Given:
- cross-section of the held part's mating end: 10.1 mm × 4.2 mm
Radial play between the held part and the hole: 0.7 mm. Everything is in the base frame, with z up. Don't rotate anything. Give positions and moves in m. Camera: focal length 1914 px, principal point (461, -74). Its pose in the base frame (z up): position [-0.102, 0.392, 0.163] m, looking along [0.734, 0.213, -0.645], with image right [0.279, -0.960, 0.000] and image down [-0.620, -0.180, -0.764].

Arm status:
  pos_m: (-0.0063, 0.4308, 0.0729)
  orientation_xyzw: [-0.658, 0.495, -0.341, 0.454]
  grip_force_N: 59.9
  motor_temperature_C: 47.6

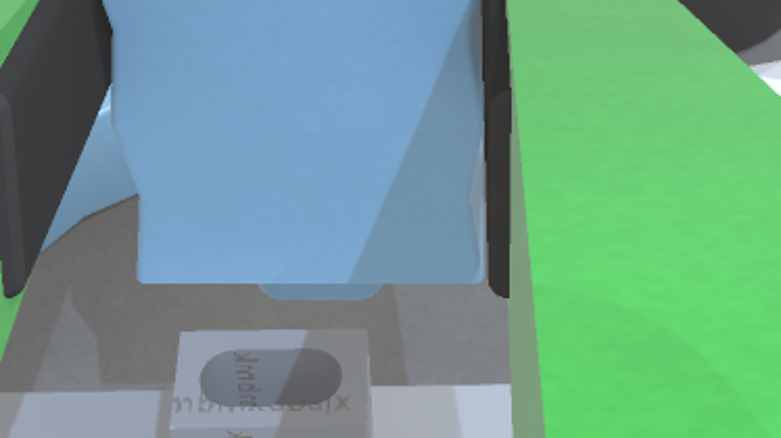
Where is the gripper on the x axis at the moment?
-0.0063 m
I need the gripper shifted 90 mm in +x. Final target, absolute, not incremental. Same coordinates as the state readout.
(0.0837, 0.4308, 0.0729)
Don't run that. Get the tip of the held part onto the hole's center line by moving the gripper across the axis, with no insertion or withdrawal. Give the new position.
(-0.0101, 0.4342, 0.0729)
